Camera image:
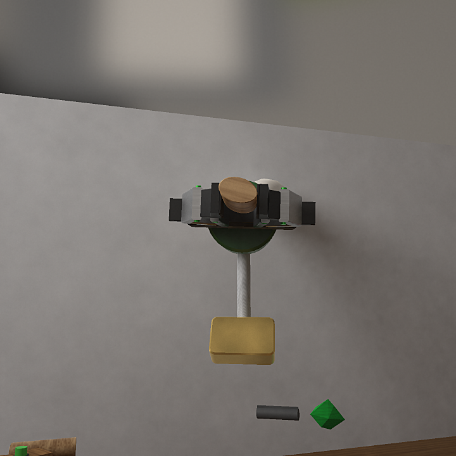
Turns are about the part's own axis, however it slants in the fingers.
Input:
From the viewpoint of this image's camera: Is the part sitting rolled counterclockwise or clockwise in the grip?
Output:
Clockwise
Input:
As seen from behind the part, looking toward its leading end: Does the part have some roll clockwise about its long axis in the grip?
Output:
No
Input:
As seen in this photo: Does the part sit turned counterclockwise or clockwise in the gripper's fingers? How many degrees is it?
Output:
Clockwise, 14°
